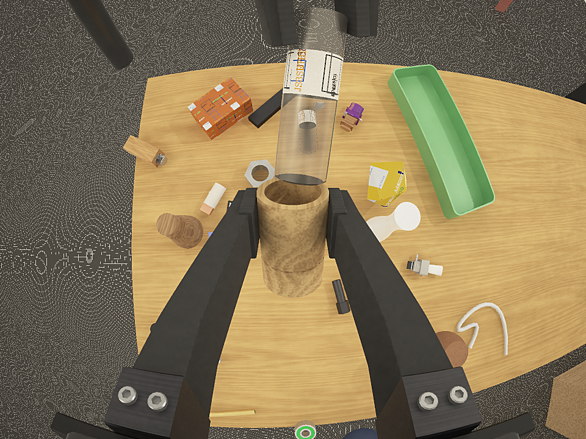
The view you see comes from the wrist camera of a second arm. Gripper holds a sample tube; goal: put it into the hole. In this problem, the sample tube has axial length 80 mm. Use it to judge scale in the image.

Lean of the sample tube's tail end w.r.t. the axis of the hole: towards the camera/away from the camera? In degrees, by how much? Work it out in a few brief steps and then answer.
If it were straight, the sample tube would be seen about 65° from end-on
It's seen about 77° from end-on
Its tail end leans 77 - 65 = 12° away from the camera, so its leading end points towards the camera
Final answer: 12° away
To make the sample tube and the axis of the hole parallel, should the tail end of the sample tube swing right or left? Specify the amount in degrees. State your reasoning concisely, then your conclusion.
Leading end at (300, 179)
50 mm back along its center line: (312, 76)
If it were straight, that would be at (301, 75)
The difference has a component of 12.4 px right
At about 2.24 px/mm, that's 12.4 / 2.24 = 5.5 mm
Its tail end leans asin(5.5 / 50) = 6° that way, so its leading end points left
Final answer: 6° left
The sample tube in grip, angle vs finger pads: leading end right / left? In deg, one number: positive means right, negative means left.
-18
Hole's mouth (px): (292, 190)
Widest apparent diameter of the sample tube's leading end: 48 px
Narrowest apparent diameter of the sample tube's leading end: 11 px
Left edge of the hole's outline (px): (264, 190)
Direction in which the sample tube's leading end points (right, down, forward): [-0.11, 0.93, 0.35]
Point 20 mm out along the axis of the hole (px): (292, 152)
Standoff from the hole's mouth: 5.3 mm
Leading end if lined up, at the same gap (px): (292, 181)
